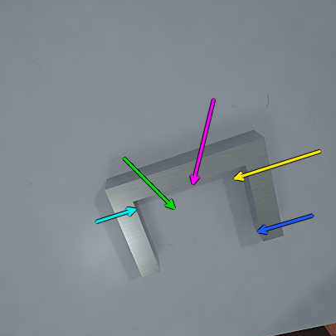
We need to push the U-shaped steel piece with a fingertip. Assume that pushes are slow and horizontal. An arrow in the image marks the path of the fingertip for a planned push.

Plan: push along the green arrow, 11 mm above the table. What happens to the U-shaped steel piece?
It slides, and turns counterclockwise by about 25° (seen from above).
